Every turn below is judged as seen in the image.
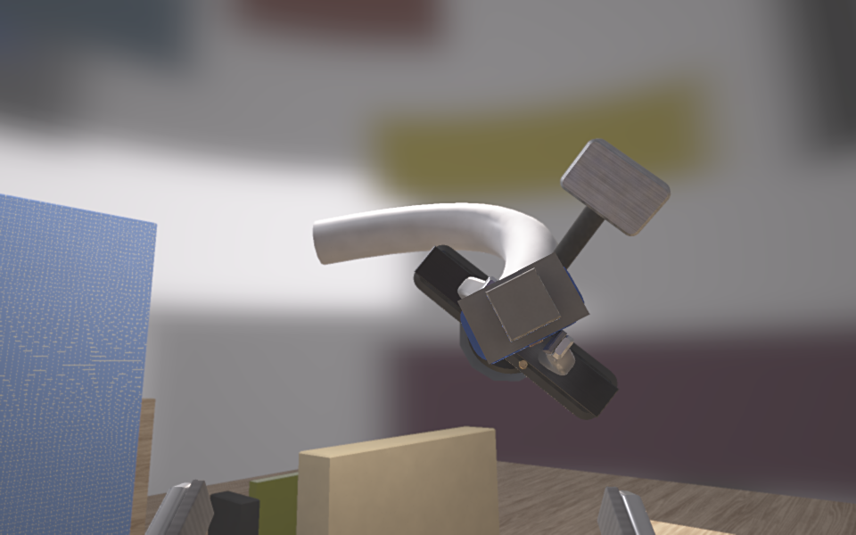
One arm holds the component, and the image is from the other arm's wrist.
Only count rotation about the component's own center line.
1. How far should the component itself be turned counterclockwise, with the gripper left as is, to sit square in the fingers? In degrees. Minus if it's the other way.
25

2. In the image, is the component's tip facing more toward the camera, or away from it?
Toward
